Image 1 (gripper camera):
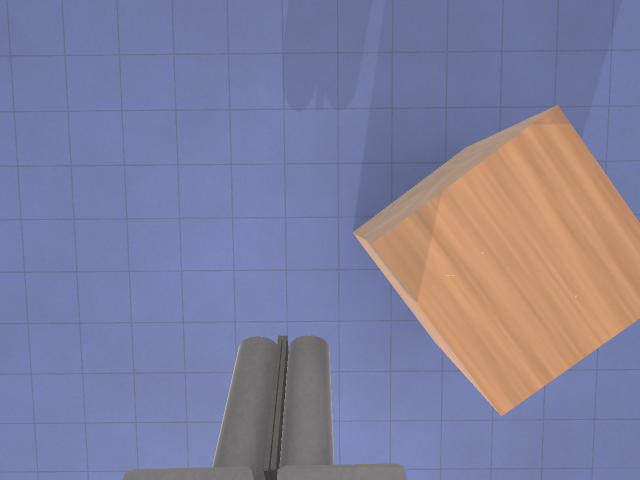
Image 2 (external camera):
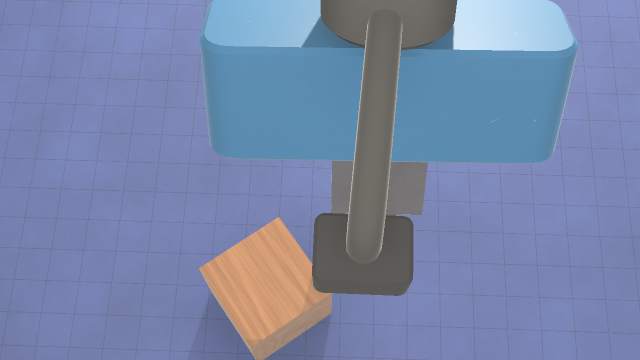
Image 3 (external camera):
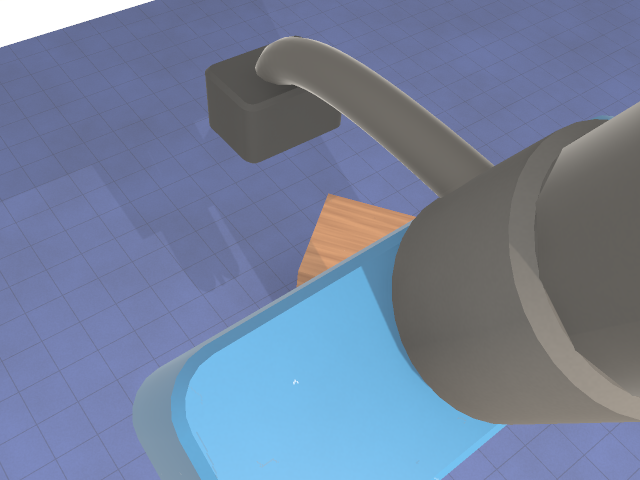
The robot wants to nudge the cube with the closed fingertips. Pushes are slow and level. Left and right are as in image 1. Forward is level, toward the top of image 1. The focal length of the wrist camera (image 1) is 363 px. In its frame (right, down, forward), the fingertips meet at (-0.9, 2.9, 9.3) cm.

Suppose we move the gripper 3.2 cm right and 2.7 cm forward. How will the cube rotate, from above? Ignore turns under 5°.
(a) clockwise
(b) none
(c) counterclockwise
a
